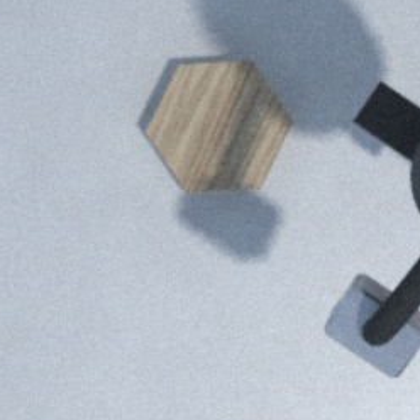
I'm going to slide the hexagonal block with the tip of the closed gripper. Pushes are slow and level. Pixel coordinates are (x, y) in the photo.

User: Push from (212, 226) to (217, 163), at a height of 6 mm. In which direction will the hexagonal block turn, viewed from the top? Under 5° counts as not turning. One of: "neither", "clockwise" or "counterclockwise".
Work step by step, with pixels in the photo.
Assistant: In the photo, it goes mostly up.
The center of mass is at (219, 127).
The push's line passes through the center of mass.
Pushing up, through the center of mass, slides it with almost no turn.
Answer: neither
